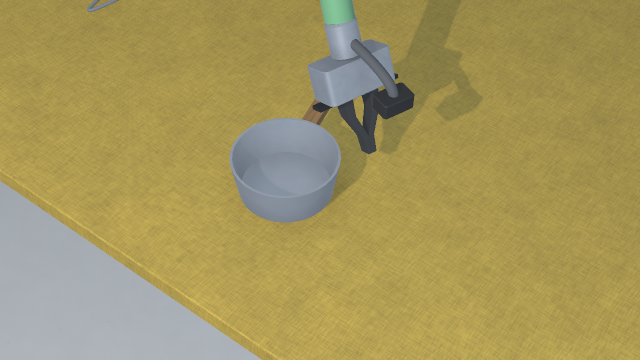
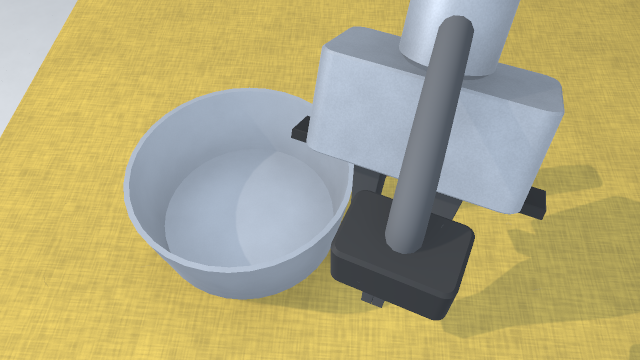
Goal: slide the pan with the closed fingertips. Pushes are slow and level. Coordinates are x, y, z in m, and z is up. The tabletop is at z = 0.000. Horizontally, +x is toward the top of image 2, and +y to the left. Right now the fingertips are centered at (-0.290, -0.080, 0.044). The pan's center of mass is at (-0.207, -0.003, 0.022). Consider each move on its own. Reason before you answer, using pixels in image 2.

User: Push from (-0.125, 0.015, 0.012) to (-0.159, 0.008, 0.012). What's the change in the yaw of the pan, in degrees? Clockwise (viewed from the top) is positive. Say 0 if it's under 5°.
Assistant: Center of mass: (258, 198)
Path: (244, 122) to (250, 155)
The line of the push goes through the center of mass.
That leaves almost no lever to turn it.
Answer: 0

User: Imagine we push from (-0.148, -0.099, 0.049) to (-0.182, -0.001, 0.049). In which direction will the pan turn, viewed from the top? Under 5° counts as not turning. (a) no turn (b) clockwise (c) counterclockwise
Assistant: Center of mass: (258, 198)
Path: (390, 112) to (254, 147)
Looking along the push, its line passes 0.024 m right of the center of mass.
Pushing on the right turns it counterclockwise.
Answer: c
